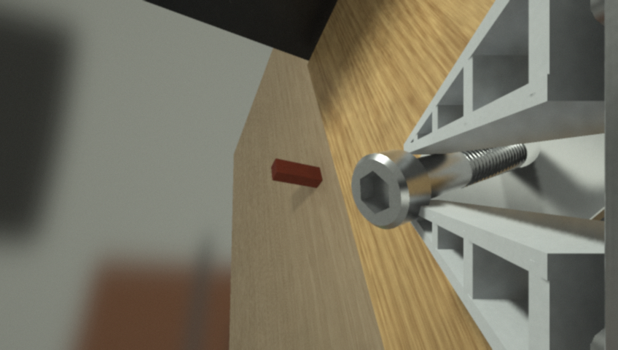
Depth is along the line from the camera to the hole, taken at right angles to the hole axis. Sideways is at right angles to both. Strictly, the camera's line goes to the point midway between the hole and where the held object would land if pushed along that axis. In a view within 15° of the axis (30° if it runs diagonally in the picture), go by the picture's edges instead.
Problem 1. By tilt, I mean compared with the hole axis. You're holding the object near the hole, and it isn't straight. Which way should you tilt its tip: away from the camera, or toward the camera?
toward

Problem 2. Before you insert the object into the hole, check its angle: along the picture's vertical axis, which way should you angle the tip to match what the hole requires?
Down

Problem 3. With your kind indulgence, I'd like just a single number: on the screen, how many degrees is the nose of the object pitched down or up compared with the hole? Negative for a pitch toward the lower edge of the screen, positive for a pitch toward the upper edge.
+16°

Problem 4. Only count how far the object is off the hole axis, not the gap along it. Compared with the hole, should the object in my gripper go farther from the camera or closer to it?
It should go closer to the camera.

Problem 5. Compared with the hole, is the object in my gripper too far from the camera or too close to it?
It's too far from the camera.

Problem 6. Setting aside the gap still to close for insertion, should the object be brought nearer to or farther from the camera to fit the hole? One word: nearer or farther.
nearer

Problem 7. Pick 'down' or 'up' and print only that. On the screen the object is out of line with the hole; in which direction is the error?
down

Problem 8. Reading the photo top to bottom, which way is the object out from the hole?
Toward the bottom
